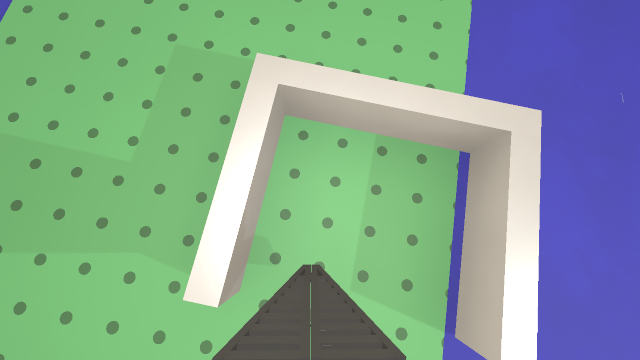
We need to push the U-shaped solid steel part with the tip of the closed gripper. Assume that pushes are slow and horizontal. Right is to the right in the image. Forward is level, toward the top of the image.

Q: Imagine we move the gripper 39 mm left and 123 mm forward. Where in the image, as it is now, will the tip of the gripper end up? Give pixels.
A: (247, 60)

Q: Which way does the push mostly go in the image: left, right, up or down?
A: up

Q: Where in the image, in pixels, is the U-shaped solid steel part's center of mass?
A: (377, 169)

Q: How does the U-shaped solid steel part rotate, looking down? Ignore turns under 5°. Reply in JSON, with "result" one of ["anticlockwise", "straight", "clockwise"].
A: {"result": "clockwise"}
